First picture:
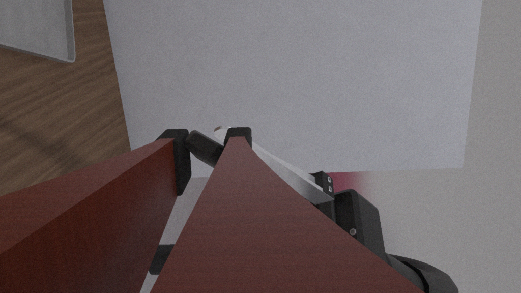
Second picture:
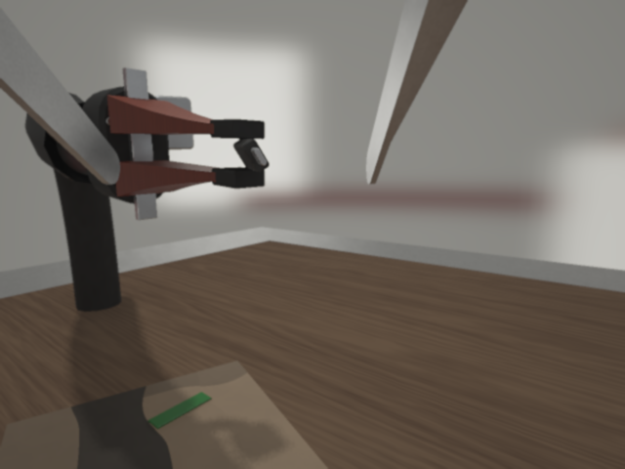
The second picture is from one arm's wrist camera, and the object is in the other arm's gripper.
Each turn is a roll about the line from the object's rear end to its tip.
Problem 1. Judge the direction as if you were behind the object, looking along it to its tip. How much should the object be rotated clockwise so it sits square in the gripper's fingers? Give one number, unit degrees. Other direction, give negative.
-32

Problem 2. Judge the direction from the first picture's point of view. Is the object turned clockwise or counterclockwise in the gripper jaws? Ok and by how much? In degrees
32° clockwise

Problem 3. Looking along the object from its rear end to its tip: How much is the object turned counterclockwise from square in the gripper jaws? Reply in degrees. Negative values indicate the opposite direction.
-32

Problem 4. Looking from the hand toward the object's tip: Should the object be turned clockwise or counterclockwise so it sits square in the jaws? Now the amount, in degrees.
32° counterclockwise

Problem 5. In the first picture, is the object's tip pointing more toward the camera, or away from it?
away
